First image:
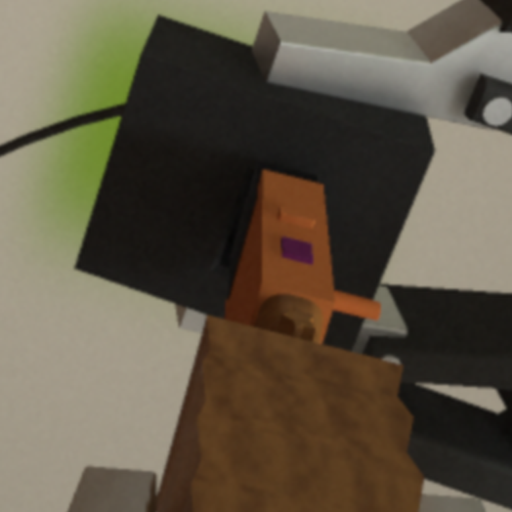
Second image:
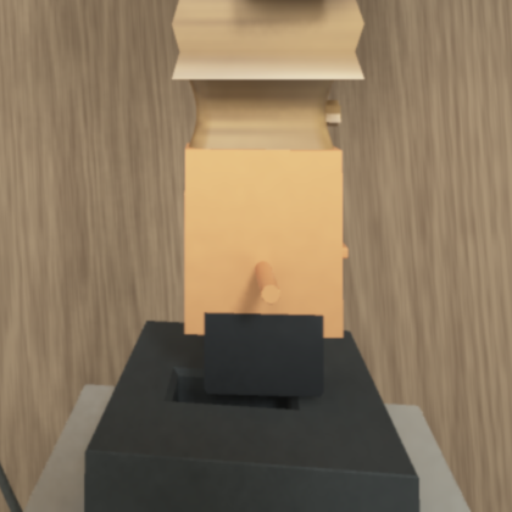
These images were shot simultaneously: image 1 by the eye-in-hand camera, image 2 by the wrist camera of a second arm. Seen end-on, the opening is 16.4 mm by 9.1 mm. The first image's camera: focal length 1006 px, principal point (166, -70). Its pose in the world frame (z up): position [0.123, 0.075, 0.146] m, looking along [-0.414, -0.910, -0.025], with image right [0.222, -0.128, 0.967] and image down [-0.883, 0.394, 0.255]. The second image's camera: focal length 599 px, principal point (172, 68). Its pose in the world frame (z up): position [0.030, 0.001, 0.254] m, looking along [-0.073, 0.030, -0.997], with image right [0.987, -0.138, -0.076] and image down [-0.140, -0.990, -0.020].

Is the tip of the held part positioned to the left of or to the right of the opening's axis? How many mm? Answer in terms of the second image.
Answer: right, 4.1 mm
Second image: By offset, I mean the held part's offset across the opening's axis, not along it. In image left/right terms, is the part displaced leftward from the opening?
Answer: No
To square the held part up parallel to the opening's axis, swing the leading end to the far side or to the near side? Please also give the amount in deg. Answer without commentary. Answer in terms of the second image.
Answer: near side, 3 deg
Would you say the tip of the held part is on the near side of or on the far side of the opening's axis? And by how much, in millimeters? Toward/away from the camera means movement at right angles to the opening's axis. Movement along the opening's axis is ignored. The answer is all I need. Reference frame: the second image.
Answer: near side, 0.1 mm
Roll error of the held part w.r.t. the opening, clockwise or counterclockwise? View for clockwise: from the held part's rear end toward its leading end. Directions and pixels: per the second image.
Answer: counterclockwise
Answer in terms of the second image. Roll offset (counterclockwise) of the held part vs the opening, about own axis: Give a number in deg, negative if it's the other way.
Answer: +4
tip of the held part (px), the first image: (273, 213)
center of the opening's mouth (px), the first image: (264, 232)
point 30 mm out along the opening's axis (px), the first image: (251, 370)
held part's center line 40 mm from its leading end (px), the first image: (274, 417)
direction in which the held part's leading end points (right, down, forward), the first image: [0.10, -0.27, 0.96]
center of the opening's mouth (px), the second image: (231, 387)
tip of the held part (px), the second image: (260, 380)
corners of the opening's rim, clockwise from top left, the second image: (178, 369), (287, 376), (292, 406), (171, 398)
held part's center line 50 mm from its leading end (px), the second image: (260, 29)
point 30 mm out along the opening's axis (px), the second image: (231, 175)
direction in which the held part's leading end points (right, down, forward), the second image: [0.00, 1.00, -0.02]
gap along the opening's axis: 1.2 mm
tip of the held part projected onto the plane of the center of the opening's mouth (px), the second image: (260, 389)
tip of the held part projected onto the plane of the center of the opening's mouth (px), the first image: (273, 209)
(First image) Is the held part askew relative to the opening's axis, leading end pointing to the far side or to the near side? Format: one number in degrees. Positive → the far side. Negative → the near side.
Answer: -1
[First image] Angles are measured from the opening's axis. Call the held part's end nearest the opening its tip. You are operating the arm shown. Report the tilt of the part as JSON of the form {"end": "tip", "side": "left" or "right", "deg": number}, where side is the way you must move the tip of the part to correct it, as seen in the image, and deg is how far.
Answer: {"end": "tip", "side": "right", "deg": 2}
